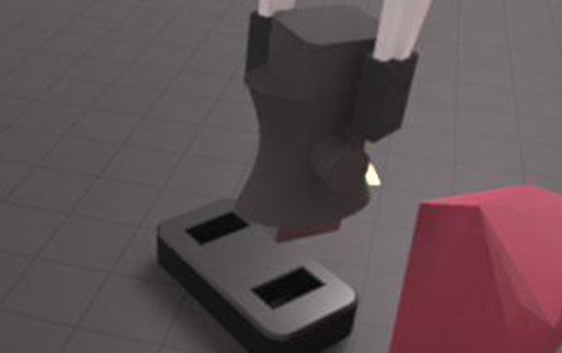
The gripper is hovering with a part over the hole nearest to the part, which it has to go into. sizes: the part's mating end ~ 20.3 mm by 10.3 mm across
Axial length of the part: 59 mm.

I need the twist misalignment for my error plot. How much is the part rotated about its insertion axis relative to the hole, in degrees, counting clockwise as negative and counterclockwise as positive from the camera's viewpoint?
-12°
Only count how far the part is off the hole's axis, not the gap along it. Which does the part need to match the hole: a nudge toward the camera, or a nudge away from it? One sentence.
It needs a nudge away from the camera.
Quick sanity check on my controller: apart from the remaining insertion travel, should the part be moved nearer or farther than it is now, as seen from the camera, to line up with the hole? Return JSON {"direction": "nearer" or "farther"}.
{"direction": "farther"}
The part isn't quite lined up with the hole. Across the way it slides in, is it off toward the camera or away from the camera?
toward
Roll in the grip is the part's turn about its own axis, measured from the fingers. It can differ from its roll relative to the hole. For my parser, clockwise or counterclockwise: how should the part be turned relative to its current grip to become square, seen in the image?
counterclockwise
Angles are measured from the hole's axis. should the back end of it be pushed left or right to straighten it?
left
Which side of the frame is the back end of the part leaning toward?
Right
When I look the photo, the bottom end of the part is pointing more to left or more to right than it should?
left
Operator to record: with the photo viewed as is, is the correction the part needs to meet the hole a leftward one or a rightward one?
Leftward
